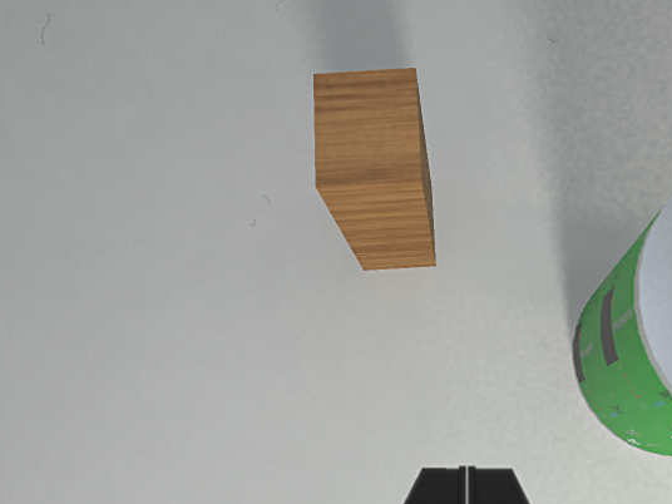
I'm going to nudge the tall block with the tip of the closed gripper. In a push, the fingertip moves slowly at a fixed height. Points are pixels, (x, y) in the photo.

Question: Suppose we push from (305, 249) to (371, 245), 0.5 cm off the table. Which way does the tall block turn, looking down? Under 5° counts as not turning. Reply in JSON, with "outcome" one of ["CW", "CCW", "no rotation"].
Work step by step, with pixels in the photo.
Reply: In the photo, it goes mostly right.
The center of mass is at (385, 186). Projected to the push's height, it's at (397, 224).
The push's line passes below the center of mass.
Pushing right, below the center of mass, turns it counterclockwise.
Answer: {"outcome": "CCW"}
